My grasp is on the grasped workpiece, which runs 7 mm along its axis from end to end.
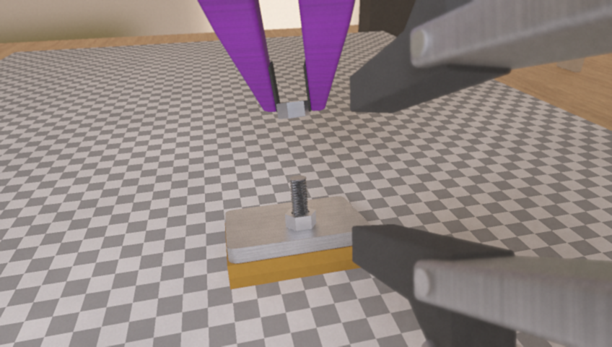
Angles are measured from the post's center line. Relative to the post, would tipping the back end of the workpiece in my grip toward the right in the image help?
Yes
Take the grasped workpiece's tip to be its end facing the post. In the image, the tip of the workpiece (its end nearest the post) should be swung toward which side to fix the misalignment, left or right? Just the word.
left
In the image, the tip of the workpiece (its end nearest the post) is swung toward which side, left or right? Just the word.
right
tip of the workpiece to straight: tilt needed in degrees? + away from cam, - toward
+6°
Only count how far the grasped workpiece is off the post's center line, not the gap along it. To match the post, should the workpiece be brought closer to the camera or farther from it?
Closer
